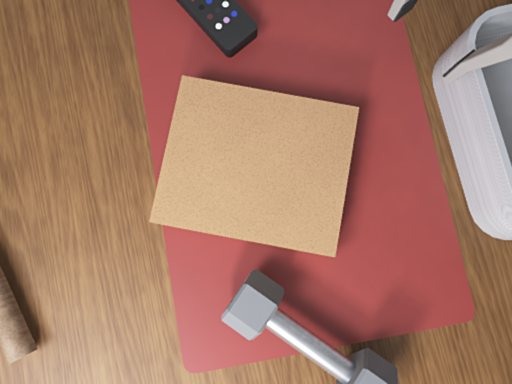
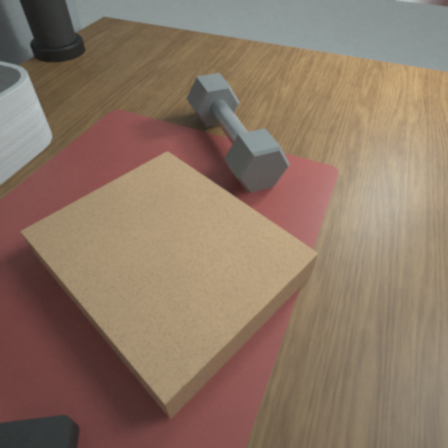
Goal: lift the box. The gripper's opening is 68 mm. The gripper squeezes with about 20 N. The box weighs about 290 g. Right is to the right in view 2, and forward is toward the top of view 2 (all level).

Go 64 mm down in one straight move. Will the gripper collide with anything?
No.
